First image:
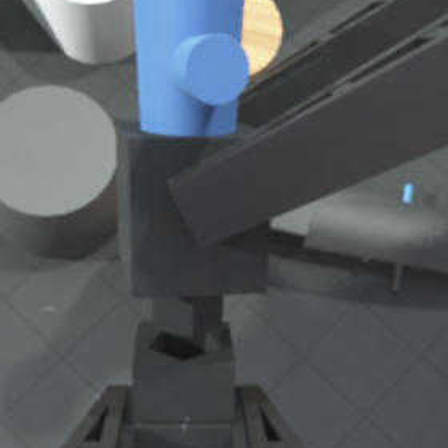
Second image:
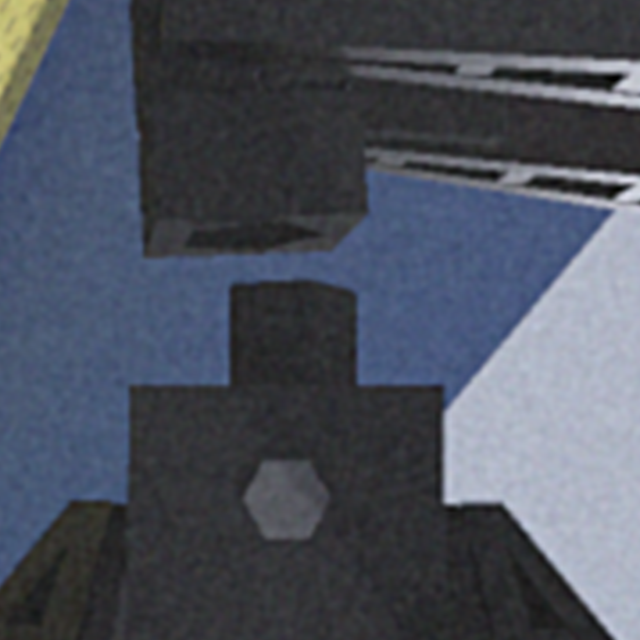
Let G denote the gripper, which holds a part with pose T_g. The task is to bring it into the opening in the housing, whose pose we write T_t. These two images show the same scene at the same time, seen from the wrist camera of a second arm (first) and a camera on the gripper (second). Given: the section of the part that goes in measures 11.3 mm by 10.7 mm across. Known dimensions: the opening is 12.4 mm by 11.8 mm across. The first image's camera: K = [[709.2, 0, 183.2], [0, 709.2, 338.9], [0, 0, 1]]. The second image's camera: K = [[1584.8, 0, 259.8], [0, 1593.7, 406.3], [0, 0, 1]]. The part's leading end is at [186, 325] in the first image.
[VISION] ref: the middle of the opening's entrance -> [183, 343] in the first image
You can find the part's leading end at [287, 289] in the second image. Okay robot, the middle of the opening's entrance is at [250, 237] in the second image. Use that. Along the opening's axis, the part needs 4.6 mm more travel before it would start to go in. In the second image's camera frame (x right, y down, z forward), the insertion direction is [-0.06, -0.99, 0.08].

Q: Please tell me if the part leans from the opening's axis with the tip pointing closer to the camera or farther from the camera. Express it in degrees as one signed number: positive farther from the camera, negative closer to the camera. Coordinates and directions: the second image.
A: 1
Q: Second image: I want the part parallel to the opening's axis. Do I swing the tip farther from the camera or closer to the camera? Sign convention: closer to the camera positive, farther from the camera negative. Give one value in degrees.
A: 1
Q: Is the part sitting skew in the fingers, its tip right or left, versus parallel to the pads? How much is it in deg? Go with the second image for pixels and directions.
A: 0°
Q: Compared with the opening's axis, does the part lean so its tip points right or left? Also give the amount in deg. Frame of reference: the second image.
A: right, 4°
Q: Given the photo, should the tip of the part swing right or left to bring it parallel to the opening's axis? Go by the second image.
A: left
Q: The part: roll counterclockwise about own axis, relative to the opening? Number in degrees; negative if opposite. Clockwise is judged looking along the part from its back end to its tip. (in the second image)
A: 9
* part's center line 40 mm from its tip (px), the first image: [188, 61]
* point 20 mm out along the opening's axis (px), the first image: [183, 228]
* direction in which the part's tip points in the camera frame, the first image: [-0.01, 0.93, 0.38]
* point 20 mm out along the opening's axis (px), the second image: [265, 475]
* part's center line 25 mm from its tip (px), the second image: [286, 590]
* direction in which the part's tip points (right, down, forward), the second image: [0.01, -1.00, 0.10]
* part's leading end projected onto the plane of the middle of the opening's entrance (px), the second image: [283, 235]
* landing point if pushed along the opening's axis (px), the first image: [186, 350]
